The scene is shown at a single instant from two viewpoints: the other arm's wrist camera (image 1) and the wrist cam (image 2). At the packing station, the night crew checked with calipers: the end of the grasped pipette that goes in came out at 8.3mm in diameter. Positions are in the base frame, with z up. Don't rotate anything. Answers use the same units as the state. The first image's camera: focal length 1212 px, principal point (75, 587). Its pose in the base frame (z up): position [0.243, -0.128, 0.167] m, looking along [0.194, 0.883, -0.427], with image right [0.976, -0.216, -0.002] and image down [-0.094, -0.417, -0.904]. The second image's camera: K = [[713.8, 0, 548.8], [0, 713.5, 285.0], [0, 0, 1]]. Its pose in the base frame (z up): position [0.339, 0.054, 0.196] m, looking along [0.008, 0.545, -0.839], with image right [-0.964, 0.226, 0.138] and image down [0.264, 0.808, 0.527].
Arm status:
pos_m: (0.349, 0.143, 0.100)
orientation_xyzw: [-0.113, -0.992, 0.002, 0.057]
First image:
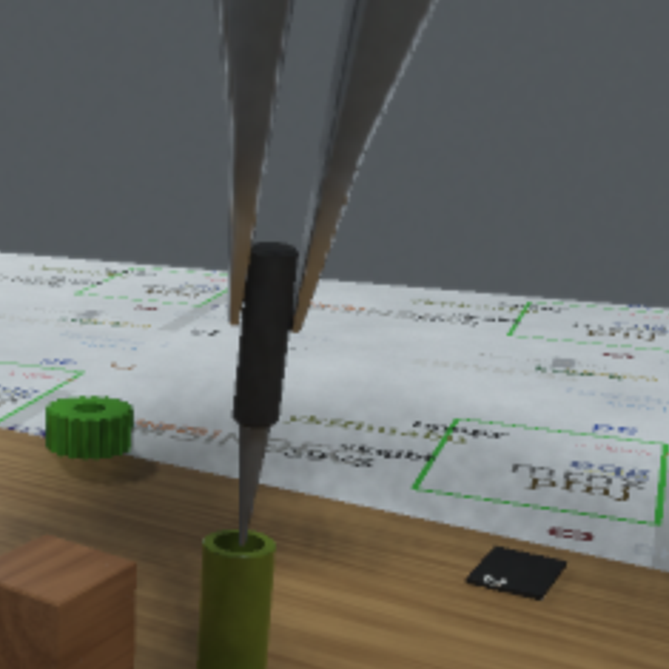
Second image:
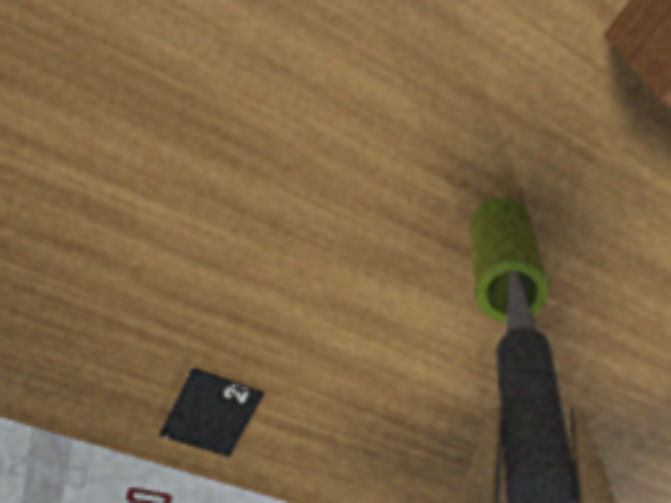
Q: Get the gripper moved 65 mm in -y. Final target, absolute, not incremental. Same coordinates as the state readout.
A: (0.349, 0.078, 0.100)
